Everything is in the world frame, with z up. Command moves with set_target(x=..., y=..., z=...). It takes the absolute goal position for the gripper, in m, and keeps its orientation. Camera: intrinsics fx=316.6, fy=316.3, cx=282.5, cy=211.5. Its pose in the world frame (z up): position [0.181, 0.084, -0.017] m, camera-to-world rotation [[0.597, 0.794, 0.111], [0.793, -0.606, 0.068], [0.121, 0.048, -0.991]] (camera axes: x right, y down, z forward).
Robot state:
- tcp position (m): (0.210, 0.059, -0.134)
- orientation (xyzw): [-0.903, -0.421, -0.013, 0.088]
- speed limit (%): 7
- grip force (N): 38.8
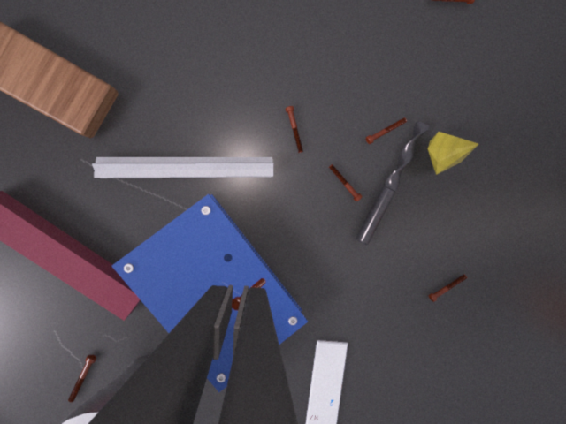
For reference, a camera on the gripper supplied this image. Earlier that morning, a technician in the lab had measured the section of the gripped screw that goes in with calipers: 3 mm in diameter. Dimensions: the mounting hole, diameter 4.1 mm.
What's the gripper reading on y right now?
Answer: 0.059 m

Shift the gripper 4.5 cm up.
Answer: set_target(x=0.210, y=0.059, z=-0.089)
